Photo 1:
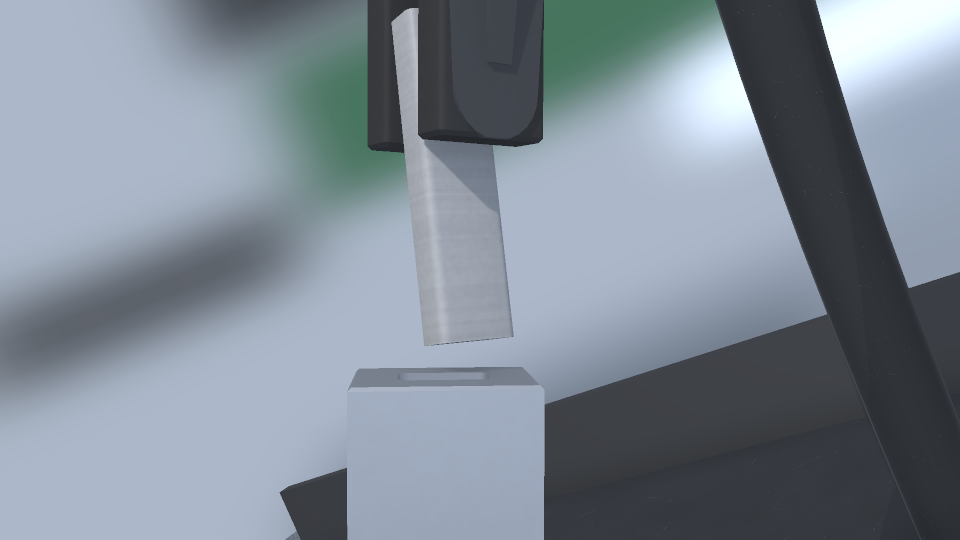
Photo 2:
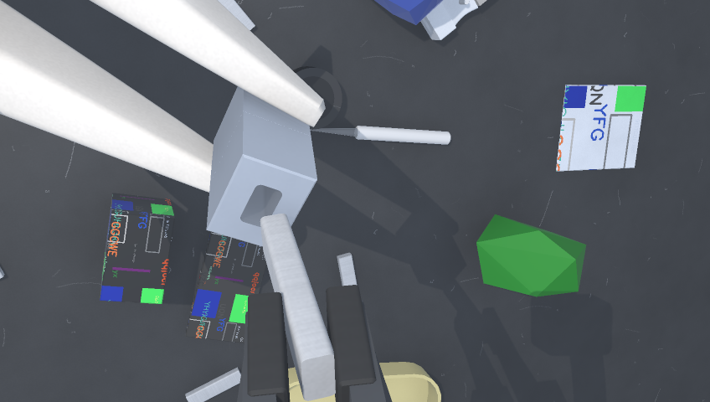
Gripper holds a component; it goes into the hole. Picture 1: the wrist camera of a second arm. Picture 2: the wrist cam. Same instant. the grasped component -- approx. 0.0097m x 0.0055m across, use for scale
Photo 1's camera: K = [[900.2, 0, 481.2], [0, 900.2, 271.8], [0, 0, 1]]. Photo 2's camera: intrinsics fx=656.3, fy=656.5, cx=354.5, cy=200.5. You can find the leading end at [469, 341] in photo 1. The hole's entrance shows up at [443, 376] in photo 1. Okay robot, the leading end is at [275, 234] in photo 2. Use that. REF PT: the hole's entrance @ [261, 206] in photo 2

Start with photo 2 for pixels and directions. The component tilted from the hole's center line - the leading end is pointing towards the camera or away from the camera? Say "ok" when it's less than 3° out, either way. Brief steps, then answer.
Leading end at [275, 234]
30 mm back along its center line: [307, 340]
If it were straight, that would be at [281, 348]
The difference has a component of 4.7 px towards the camera
At about 4.06 px/mm, that's 4.7 / 4.06 = 1.2 mm
Its rear end leans asin(1.2 / 30) = 2° that way, so its leading end points away from the camera
Answer: ok
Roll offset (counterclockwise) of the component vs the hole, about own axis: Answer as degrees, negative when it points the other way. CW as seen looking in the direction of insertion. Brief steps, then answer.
Across its leading end, its midline runs from [261, 236] to [288, 231]
Matched to the hole, that would run from [262, 231] to [287, 237]
So it's rolled about 27° counterclockwise
Answer: 27
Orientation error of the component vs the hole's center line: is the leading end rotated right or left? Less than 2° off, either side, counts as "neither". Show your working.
Leading end at [275, 234]
30 mm back along its center line: [307, 340]
If it were straight, that would be at [281, 348]
The difference has a component of 27.0 px right
At about 6.05 px/mm, that's 27.0 / 6.05 = 4.5 mm
Its rear end leans asin(4.5 / 30) = 9° that way, so its leading end points left
Answer: Left
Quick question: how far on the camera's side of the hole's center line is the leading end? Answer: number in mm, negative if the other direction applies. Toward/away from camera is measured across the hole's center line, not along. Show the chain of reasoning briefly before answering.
Photo 2: leading end at [275, 234], hole at [261, 206]
Photo 1: leading end at [469, 341], hole at [443, 376]
Let g be the gap along the axis, d the offset away from photo 2's camera, and s the offset to the right in photo 2
s ≈ 2.6 mm
In photo 2 it looks 5.7 mm out along the axis: 0.6 g + 0.8 d - 0.01 s = 5.7
In photo 1 it looks 4.0 mm out along the axis: 0.99 g + 0.06 d + 0.12 s = 4.0
Solving: g = 3.4 mm, d = 4.6 mm
Answer: -4.6
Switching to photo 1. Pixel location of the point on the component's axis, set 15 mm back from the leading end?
[455, 212]
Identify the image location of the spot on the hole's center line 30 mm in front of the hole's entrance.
[443, 102]
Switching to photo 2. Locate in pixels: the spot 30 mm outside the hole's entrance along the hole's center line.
[263, 315]
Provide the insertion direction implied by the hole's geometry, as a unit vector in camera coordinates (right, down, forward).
[-0.13, -0.59, 0.79]
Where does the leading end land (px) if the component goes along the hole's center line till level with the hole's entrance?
[274, 223]
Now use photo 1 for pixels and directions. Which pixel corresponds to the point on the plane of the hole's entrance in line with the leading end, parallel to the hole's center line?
[469, 370]
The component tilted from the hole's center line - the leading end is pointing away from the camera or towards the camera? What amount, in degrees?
7° towards
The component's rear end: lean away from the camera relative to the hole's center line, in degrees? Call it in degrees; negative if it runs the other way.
7
